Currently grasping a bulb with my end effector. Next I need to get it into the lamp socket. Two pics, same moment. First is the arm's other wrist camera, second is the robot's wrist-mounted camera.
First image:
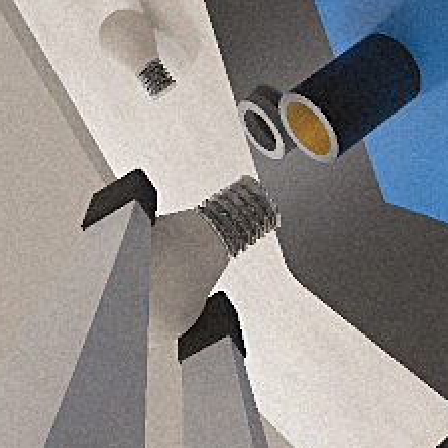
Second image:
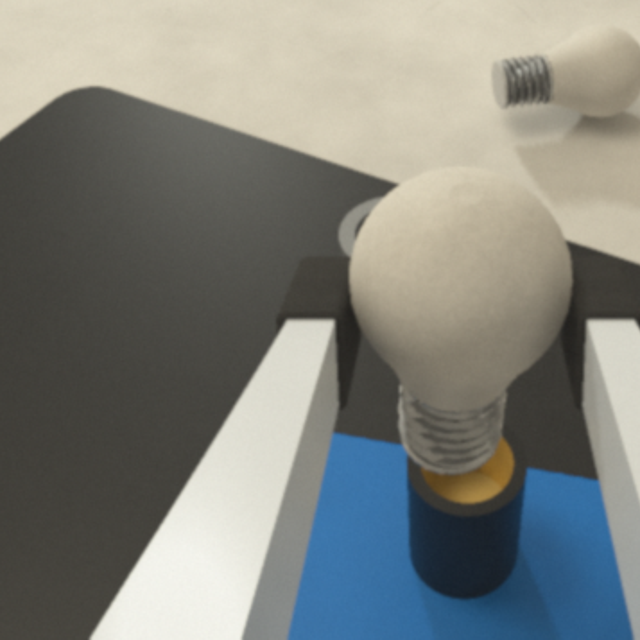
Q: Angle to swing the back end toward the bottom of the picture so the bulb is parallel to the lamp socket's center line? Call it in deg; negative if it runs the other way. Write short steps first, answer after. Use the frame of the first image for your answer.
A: Leading end at [260, 200]
30 mm back along its center line: [165, 266]
If it were straight, that would be at [168, 270]
The difference has a component of 4.4 px toward the top of the picture
At about 4.1 px/mm, that's 4.4 / 4.1 = 1.1 mm
Its back end leans asin(1.1 / 30) = 2° that way, so its leading end points toward the bottom of the picture
So: 2
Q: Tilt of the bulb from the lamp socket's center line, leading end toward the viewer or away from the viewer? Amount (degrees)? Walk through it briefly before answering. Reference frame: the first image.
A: If it were straight, the bulb would be seen about 70° from end-on
It's seen about 70° from end-on
Its back end leans 70 - 70 = 0°
So: 0°
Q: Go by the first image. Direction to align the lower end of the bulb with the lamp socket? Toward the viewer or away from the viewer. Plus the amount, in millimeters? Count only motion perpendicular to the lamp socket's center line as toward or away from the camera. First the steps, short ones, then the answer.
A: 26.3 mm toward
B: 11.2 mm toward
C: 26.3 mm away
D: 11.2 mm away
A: The first image: leading end at [260, 200], lamp socket at [307, 128]
The second image: leading end at [449, 433], lamp socket at [467, 461]
Let g be the gap along the axis, d the offset away from the first image's camera, and s the offset downward in the first image
s ≈ 8.0 mm
In the first image it looks 19.8 mm out along the axis: 0.89 g + 0.46 d - 0.01 s = 19.8
In the second image it looks 4.3 mm out along the axis: 0.55 g + 0.77 d - 0.32 s = 4.3
Solving: g = 28.1 mm, d = -11.2 mm
So: D
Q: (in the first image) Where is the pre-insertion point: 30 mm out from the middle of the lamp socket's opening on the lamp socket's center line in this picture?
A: [226, 187]
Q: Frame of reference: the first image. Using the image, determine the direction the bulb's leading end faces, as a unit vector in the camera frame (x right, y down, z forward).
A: [0.81, -0.55, 0.21]
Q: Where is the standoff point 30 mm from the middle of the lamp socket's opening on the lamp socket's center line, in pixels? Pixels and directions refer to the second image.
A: [471, 363]
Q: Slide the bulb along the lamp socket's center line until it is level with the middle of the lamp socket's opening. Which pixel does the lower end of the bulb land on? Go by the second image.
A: [448, 524]
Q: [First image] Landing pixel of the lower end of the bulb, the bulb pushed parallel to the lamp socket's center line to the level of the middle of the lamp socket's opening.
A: [341, 139]
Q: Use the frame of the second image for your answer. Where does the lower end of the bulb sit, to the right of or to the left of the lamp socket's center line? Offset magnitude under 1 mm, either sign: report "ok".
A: Left
